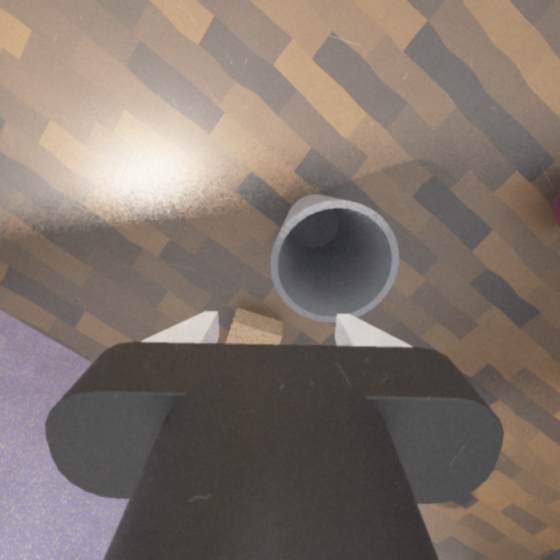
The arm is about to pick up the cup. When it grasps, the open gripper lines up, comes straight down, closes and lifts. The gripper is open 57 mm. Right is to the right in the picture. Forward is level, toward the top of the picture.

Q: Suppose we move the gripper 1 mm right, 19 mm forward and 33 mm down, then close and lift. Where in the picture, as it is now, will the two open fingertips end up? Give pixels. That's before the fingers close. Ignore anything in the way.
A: (228, 264) and (330, 266)

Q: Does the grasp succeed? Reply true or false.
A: true
